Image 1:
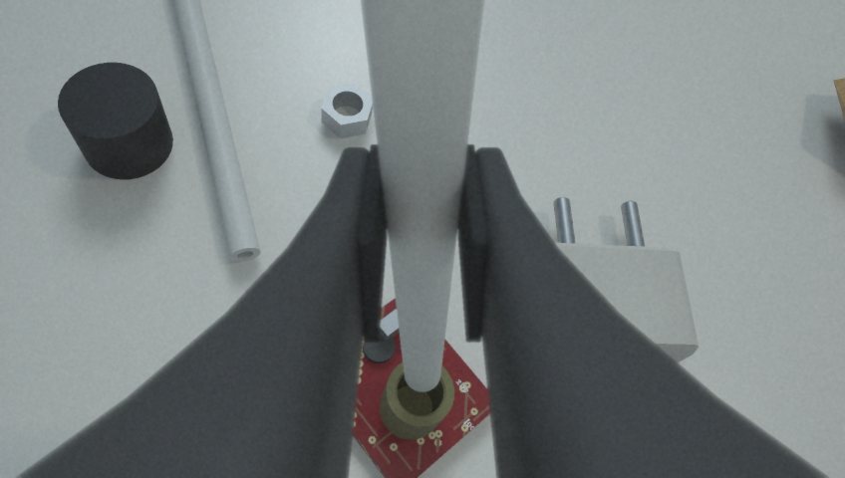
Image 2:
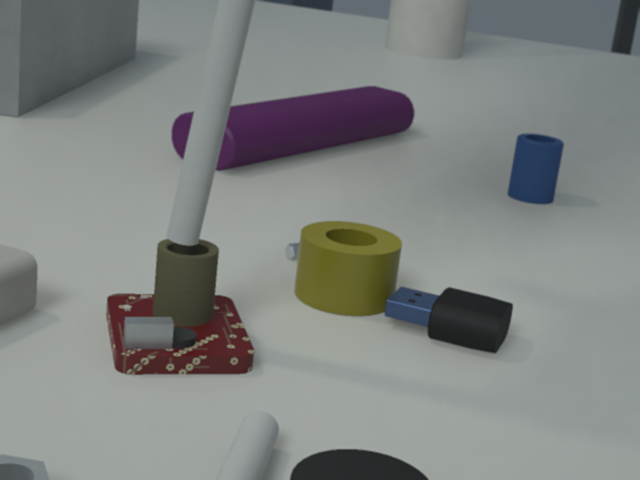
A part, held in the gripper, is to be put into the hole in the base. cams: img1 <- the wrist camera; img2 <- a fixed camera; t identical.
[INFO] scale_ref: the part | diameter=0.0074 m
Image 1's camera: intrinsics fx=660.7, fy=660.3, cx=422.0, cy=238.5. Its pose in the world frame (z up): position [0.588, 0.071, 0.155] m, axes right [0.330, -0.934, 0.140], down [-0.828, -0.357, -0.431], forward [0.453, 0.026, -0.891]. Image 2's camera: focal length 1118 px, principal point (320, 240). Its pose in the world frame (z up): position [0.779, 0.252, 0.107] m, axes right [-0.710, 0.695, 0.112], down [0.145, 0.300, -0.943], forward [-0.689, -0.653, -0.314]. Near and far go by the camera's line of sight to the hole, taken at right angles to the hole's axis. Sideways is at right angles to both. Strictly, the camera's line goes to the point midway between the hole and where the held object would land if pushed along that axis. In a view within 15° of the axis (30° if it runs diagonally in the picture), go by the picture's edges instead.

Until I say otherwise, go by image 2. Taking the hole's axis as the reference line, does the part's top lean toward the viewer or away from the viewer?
Toward
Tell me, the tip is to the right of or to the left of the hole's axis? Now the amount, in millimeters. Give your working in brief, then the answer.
Tip at (182, 238), hole at (188, 247)
Gap along the axis ≈ 2.9 mm
Pushed straight in, it lands at (181, 250)
Its miss has a component of 6.5 px to the left
Scale that way ≈ 4.4 px/mm
Offset = 6.5 / 4.4 = 1.5 mm
Answer: 1.5 mm left
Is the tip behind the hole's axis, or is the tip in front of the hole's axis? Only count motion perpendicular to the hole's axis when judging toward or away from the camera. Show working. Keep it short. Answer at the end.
Image 2: tip at (182, 238), hole at (188, 247)
Image 1: tip at (422, 373), hole at (420, 391)
Let g be the gap along the axis, d the offset away from image 2's camera, and s the offset to the right in image 2
s ≈ -1.5 mm
In image 2 it looks 1.9 mm out along the axis: 0.94 g + 0.33 d = 1.9
In image 1 it looks -1.5 mm across the axis (right is positive): 0.89 d - 0.46 s = -1.5
Solving: g = 2.9 mm, d = -2.5 mm
Answer: In front
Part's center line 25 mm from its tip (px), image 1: (422, 341)
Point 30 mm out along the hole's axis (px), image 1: (445, 350)
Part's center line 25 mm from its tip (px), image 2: (206, 135)
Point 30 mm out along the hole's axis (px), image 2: (198, 120)
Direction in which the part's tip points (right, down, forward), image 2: [-0.25, 0.91, 0.34]
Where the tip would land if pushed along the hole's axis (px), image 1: (420, 377)
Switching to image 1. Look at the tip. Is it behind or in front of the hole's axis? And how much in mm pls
2.5 mm behind
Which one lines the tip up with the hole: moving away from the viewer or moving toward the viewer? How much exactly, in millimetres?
2.5 mm toward
